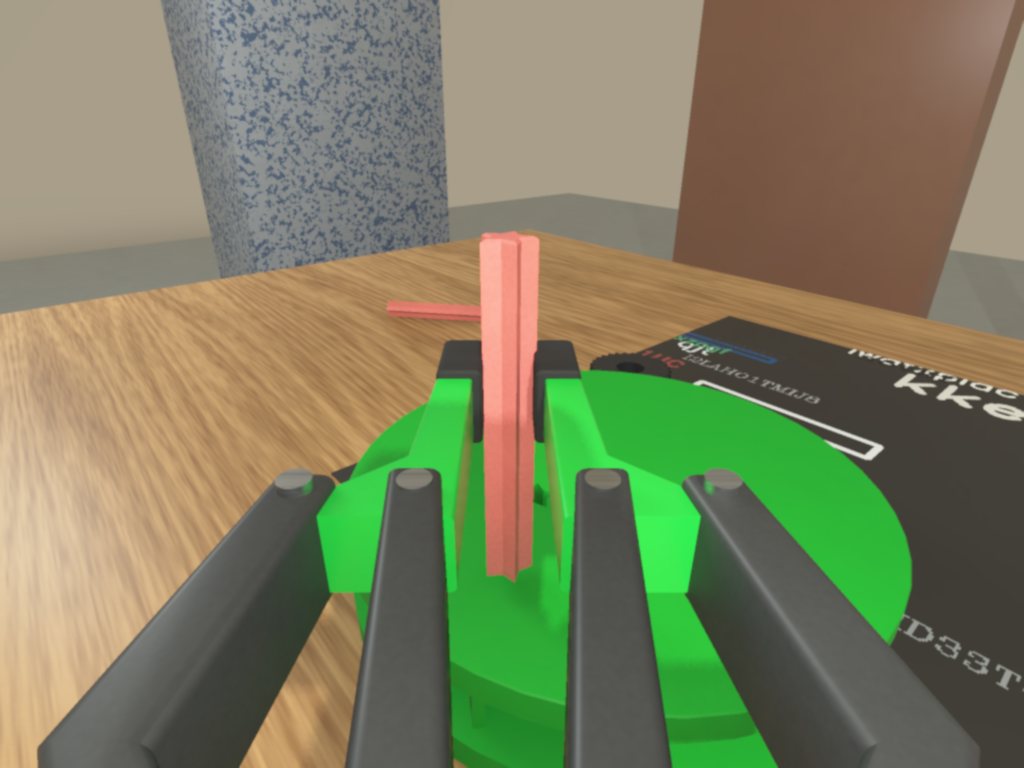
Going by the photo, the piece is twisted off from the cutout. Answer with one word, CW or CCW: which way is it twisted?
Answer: CW
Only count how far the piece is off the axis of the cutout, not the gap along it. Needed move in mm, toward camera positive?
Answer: -32.8 mm
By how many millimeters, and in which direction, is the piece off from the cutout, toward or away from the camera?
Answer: 32.8 mm toward the camera
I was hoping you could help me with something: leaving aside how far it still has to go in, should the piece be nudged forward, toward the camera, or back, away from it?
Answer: back
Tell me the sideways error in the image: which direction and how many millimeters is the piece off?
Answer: Left, 7.2 mm
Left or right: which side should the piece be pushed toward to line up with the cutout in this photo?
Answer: right
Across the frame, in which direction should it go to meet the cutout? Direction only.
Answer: right
